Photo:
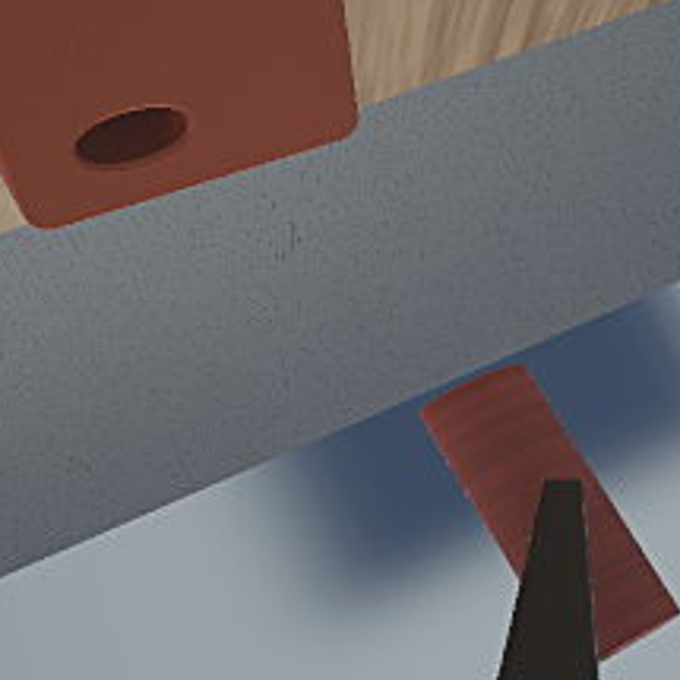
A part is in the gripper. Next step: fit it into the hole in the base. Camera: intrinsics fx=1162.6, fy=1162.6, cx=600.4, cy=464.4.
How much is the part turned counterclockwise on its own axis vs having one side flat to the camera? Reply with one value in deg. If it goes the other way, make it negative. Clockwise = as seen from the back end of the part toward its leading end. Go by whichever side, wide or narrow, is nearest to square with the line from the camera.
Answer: -21
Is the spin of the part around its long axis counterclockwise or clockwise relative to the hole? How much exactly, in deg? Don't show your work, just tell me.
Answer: 0°
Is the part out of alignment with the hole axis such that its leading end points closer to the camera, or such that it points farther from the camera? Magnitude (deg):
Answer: Closer, 19°
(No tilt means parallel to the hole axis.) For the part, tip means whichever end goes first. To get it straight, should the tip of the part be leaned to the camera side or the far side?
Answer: Lean it 19° to the far side.
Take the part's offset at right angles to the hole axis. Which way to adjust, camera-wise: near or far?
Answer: Near.
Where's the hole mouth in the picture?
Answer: (134, 138)
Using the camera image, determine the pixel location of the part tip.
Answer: (472, 388)
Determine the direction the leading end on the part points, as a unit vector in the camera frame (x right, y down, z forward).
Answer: [-0.52, -0.82, 0.23]
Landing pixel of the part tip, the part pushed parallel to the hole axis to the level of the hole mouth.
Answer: (238, 105)
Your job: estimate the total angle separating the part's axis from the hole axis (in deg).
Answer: 20°
